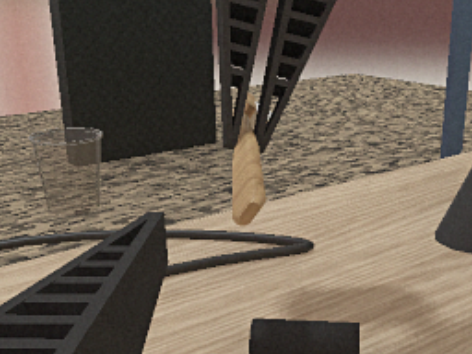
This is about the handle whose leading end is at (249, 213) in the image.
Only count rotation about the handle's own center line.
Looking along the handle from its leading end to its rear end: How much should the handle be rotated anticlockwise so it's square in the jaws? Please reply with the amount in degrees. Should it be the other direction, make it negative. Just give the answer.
+22
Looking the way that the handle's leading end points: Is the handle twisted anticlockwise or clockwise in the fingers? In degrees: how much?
22° anticlockwise
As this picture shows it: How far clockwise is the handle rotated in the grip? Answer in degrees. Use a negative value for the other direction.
+22
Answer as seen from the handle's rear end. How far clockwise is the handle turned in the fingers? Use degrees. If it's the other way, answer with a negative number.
-22
